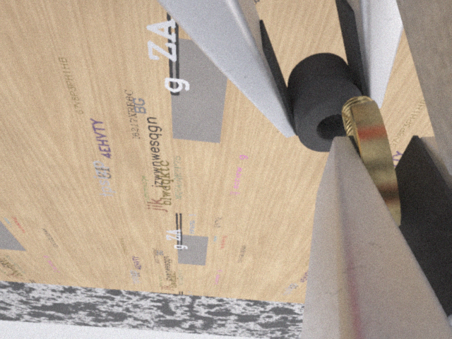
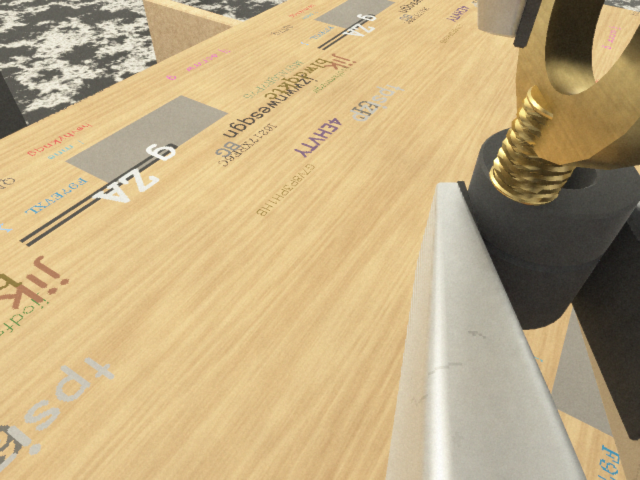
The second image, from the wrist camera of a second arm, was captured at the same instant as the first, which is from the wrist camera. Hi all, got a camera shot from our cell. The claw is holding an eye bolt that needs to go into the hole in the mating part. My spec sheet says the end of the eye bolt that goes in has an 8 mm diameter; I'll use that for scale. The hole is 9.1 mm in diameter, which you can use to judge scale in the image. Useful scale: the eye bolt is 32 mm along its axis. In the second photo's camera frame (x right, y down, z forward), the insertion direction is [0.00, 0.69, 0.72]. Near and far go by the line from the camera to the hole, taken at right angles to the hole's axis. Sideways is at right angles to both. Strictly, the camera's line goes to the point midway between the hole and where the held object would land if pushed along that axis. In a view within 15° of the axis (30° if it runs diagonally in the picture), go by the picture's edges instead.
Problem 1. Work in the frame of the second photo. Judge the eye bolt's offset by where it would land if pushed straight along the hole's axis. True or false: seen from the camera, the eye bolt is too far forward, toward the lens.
True
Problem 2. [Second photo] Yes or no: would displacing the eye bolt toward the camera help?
No
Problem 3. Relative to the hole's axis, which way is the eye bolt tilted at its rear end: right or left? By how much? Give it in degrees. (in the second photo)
6 degrees right
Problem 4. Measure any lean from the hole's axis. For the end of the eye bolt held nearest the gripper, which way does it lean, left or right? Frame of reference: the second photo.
right
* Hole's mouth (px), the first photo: (333, 128)
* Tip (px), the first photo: (357, 108)
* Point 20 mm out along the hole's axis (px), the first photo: (353, 186)
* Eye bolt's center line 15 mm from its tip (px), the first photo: (369, 151)
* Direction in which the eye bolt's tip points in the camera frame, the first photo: [0.10, -0.76, 0.64]
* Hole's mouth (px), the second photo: (558, 164)
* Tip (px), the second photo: (522, 183)
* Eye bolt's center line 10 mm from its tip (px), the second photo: (565, 105)
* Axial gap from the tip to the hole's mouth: 1.2 mm
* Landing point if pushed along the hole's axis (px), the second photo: (518, 192)
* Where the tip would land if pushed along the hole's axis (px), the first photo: (356, 105)
